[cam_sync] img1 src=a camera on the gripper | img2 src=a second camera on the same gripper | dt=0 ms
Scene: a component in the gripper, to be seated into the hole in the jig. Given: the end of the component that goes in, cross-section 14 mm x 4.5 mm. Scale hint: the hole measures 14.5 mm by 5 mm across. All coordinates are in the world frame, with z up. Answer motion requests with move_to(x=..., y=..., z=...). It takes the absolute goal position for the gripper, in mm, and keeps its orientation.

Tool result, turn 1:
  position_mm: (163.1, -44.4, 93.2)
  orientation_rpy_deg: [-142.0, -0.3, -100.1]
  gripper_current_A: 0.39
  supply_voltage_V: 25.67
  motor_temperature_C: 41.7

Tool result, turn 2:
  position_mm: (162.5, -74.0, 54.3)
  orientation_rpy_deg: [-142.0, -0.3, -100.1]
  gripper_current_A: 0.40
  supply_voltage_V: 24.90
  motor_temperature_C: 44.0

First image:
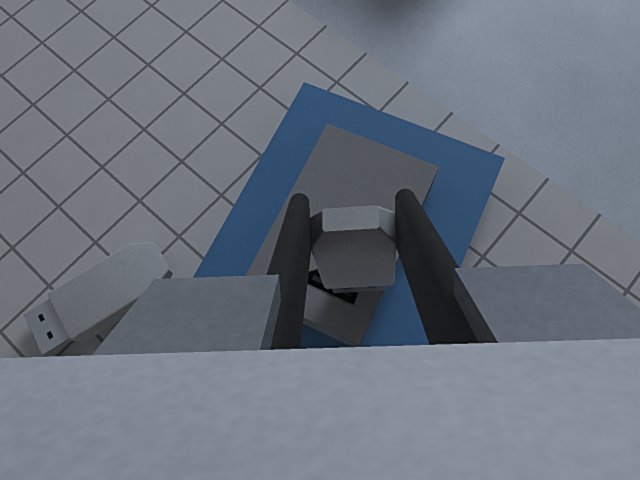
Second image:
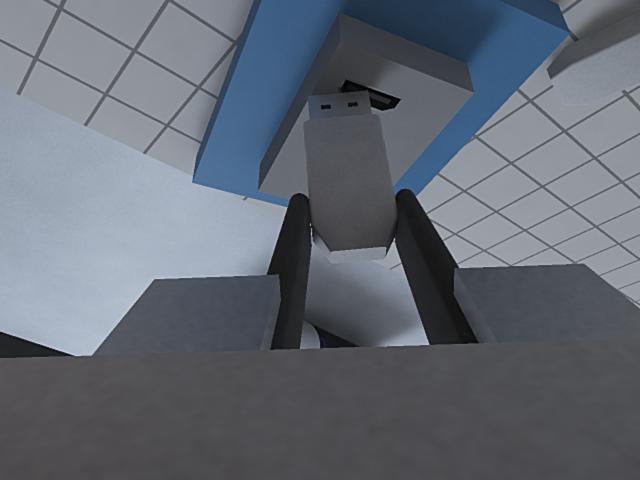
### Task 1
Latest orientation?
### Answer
[-142.0, -0.3, -100.1]
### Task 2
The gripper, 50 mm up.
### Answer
move_to(x=162.5, y=-74.0, z=104.3)
